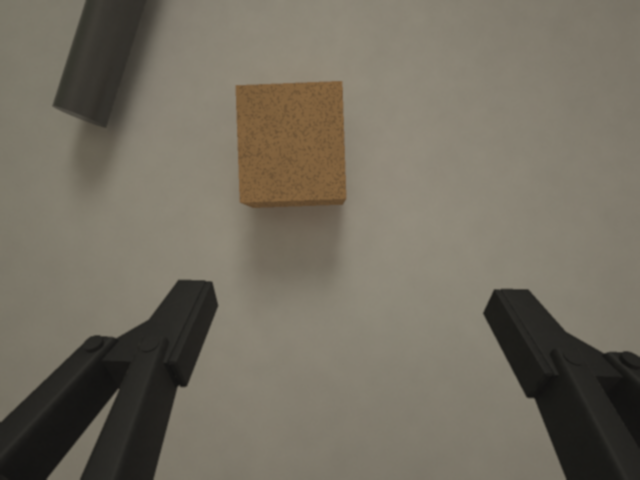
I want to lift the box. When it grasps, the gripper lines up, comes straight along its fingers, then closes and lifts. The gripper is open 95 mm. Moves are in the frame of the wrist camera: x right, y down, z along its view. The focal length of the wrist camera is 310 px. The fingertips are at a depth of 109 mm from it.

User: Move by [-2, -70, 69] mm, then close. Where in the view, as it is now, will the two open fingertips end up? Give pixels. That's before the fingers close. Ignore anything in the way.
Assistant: [252, 151] and [418, 155]

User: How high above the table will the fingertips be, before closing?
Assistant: 19 mm

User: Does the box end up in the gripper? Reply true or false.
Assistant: false

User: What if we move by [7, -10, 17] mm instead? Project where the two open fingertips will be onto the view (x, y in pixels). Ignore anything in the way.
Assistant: [248, 260] and [482, 266]
